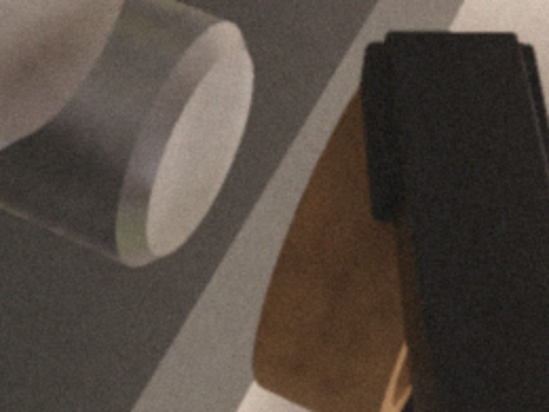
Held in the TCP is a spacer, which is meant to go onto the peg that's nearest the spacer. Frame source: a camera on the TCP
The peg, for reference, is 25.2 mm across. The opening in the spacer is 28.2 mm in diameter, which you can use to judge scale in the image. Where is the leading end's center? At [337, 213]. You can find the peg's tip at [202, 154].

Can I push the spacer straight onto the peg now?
Yes. It's lined up and straight, so push it straight on.
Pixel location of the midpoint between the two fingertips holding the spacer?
[410, 212]
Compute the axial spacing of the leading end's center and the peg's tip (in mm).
14.2 mm
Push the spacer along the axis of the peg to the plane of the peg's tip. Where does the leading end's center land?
[203, 156]
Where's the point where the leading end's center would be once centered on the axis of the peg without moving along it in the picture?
[336, 211]
